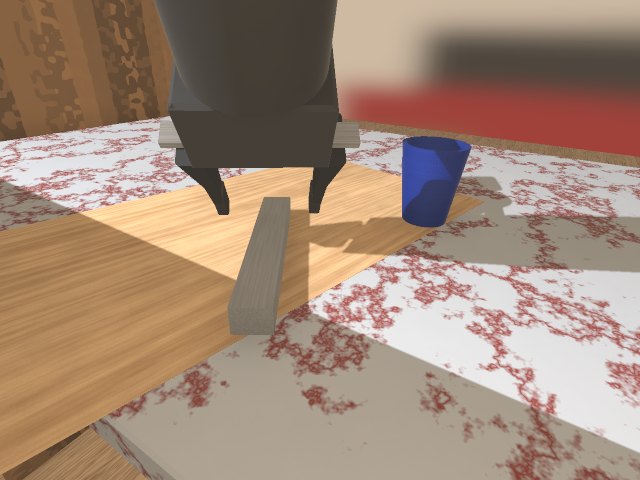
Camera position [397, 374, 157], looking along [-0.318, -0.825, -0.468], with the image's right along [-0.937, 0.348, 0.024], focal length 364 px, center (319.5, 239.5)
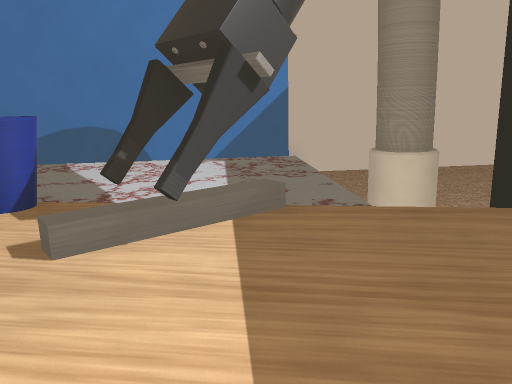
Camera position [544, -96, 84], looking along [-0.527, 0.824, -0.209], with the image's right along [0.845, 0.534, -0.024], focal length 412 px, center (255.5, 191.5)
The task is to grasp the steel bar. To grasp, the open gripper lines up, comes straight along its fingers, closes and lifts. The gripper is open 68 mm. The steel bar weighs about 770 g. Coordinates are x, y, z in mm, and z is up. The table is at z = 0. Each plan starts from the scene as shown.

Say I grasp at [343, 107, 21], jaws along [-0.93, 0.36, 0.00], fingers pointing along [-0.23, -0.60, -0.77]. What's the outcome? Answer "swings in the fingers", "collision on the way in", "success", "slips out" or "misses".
success

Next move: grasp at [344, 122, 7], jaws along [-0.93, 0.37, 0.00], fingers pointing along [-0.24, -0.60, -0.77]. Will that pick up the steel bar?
Yes.

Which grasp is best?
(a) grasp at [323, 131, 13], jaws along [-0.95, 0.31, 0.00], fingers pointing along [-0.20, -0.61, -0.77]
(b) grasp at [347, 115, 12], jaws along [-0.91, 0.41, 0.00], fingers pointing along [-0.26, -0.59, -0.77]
(b)

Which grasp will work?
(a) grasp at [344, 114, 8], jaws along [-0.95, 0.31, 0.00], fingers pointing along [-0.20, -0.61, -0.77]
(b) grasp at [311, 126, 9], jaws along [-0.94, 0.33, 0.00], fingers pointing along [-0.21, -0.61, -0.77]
(a)

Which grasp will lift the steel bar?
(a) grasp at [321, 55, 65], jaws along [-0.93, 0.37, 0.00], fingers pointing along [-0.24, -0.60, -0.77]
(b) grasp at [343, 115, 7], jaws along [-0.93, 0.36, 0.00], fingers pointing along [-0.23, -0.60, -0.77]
(b)

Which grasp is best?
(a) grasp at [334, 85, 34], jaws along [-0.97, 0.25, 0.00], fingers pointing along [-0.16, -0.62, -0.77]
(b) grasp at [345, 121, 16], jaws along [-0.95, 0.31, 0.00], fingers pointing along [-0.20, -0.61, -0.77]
(b)
